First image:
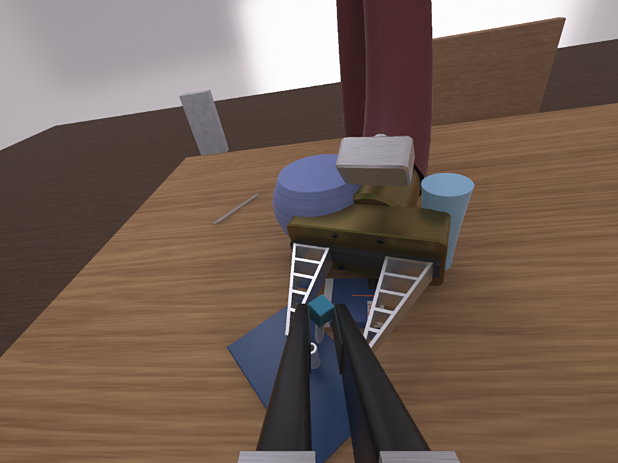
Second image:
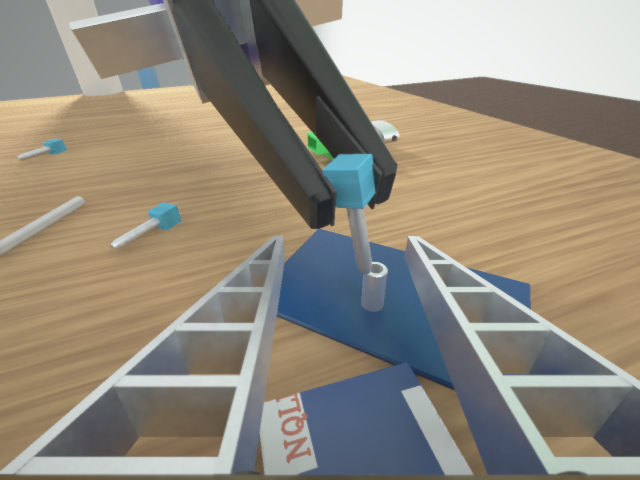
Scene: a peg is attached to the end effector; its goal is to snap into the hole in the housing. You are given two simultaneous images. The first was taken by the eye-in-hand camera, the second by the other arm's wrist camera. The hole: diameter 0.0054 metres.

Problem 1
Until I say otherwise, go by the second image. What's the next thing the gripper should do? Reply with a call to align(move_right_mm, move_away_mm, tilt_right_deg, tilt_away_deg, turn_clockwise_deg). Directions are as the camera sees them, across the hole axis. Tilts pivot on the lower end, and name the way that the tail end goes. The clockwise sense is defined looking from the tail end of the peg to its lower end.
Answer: align(3.4, 5.5, 10, 1, 0)
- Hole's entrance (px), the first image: [310, 348]
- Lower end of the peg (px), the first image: [318, 340]
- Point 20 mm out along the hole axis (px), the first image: [305, 328]
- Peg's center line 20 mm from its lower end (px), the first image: [320, 323]
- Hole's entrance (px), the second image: [375, 268]
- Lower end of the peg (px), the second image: [365, 271]
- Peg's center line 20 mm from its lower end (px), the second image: [357, 220]
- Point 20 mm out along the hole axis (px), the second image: [380, 220]
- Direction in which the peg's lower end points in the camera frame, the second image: [0.21, 0.82, 0.54]
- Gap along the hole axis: 3 mm
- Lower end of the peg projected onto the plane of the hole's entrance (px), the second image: [365, 277]
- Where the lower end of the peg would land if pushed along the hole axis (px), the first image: [319, 343]

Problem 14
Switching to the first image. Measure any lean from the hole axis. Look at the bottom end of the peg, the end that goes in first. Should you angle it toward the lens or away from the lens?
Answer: toward

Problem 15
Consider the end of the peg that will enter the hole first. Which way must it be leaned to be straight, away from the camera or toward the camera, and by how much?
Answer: Toward the camera, 7°
